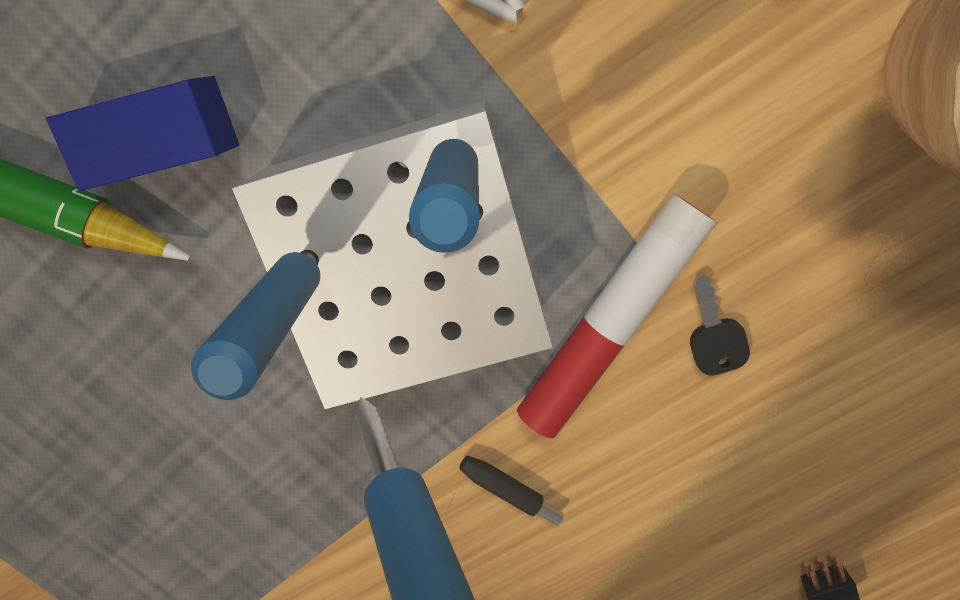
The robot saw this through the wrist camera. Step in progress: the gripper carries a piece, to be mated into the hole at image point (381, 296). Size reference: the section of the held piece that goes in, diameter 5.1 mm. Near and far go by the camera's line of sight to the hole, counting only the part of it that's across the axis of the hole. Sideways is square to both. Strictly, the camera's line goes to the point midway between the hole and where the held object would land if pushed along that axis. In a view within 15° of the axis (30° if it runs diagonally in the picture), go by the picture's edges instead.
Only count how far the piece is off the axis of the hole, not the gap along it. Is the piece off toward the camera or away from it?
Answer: away
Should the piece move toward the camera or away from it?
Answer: toward
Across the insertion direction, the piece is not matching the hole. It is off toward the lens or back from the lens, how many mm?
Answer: Back from the lens, 11.6 mm.
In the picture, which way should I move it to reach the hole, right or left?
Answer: left
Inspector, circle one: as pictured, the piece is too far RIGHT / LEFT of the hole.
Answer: Right
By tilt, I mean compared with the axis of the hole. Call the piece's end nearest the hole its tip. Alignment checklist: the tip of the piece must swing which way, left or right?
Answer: right
